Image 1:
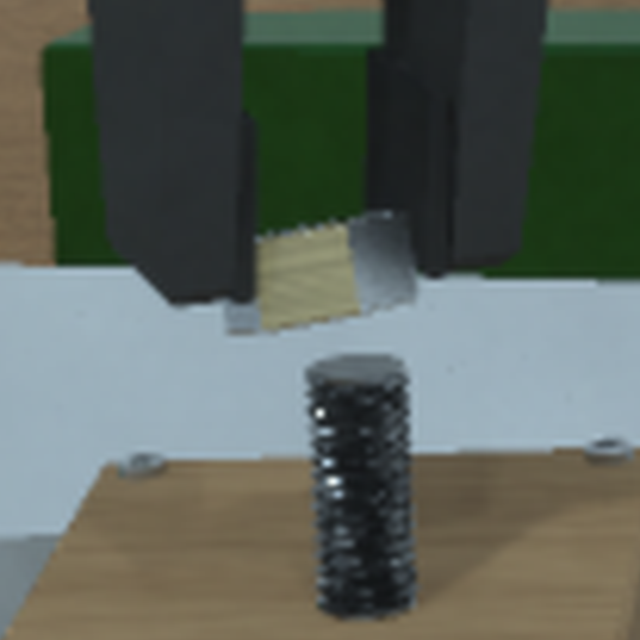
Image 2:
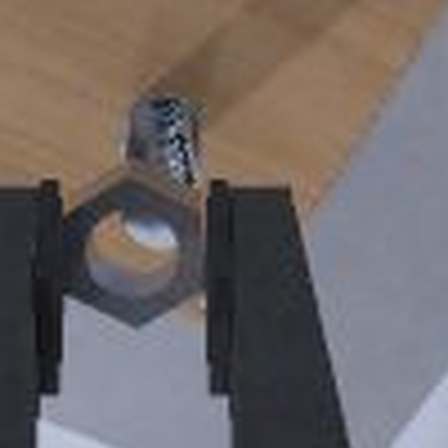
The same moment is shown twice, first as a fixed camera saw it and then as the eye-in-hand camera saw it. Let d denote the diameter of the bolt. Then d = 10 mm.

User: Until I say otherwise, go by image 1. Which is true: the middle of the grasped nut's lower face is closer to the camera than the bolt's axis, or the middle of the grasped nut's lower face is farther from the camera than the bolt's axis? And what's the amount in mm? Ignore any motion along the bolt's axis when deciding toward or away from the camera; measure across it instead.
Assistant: farther, 0.2 mm
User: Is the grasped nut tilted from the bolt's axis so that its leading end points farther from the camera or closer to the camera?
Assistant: closer
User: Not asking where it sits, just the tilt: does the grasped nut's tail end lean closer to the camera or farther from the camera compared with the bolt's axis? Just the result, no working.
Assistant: farther
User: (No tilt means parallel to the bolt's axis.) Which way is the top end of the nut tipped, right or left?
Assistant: It's tipped left.
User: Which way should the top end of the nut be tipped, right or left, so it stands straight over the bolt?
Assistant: It should be tipped right.
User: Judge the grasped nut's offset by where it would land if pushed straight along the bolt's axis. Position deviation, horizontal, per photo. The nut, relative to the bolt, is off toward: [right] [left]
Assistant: Left
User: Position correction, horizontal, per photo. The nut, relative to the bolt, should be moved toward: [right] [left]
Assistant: Right
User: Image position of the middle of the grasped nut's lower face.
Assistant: [323, 318]
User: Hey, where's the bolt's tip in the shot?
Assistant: [356, 366]
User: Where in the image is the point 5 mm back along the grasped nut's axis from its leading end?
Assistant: [314, 265]
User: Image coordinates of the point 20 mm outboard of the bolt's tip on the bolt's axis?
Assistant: [345, 157]
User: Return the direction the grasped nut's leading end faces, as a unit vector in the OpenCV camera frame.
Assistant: [0.20, 0.97, 0.16]
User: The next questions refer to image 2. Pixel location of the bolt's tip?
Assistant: [160, 216]
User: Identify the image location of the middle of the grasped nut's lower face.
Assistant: [137, 230]
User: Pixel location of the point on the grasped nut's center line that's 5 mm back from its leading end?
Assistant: [134, 244]
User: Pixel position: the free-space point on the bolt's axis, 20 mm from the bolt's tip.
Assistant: [158, 311]
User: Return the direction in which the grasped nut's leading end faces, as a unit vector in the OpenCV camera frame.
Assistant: [0.08, -0.34, 0.94]
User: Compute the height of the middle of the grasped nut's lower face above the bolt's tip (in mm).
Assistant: 4.8 mm
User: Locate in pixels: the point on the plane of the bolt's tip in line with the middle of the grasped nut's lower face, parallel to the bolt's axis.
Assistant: [138, 209]
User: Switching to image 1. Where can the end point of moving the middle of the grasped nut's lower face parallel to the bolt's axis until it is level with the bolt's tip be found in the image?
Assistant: [326, 367]
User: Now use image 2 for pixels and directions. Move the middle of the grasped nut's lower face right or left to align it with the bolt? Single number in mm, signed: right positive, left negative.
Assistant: 2.6
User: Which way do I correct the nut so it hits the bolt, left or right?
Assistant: right
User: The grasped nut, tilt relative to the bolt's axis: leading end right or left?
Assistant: right
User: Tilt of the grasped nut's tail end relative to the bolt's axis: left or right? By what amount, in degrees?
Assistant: left, 3°
